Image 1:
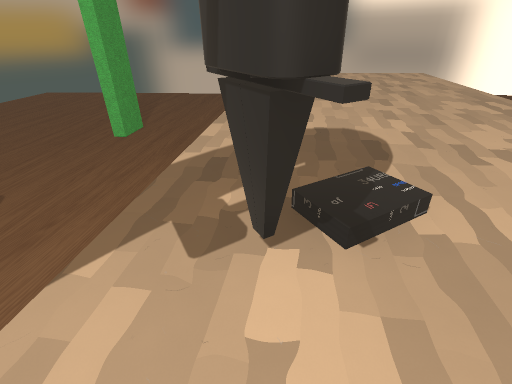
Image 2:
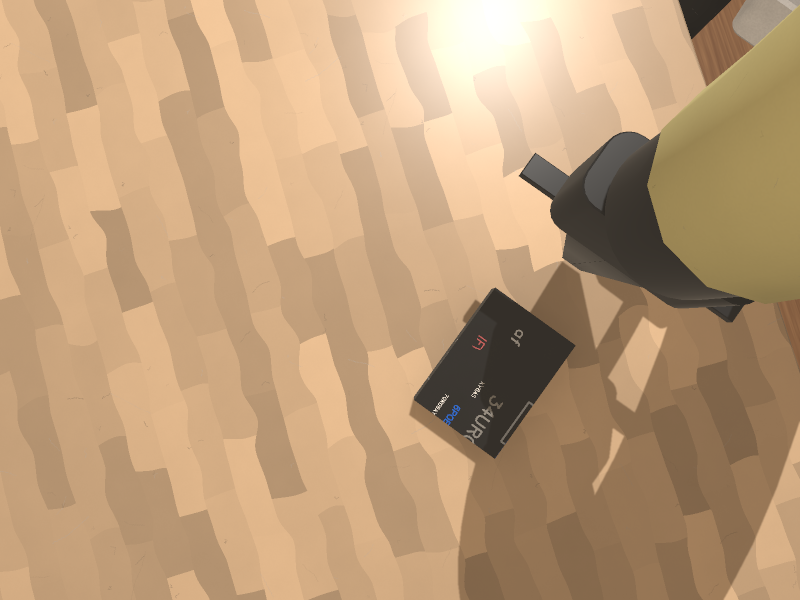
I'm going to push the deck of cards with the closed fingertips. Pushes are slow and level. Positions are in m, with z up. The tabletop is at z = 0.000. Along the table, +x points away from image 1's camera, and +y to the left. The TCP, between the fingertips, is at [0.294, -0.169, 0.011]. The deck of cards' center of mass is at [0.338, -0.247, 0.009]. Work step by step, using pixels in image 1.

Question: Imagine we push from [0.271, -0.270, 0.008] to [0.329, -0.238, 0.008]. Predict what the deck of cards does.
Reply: Center of mass: [358, 200]
Path: [432, 258] to [350, 208]
Looking along the push, its line passes 0.013 m left of the center of mass.
Pushing on the left turns it clockwise.
Answer: It slides, and turns clockwise by about 20° (seen from above).
